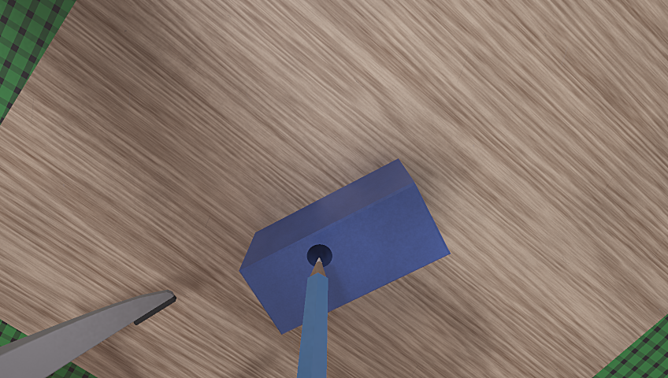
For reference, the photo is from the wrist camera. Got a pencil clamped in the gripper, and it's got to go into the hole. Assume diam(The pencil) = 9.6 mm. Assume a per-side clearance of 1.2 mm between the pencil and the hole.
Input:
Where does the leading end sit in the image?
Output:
(319, 258)
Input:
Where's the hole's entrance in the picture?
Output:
(319, 256)
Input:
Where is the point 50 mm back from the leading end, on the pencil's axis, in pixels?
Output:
(315, 320)
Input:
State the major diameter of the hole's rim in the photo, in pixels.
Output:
26 px
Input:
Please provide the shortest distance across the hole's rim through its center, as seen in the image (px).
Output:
23 px
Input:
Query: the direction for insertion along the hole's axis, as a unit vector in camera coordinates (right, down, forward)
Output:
[-0.01, -0.29, 0.96]
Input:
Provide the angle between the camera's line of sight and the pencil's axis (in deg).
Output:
25.4°
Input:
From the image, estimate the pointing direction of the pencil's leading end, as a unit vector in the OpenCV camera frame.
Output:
[-0.01, -0.28, 0.96]
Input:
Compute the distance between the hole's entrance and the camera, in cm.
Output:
20.6 cm
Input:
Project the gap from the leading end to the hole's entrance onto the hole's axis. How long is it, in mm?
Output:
3.2 mm
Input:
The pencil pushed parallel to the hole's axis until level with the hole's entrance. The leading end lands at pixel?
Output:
(319, 255)
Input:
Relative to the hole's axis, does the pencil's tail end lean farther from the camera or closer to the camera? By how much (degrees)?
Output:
closer, 0.4°
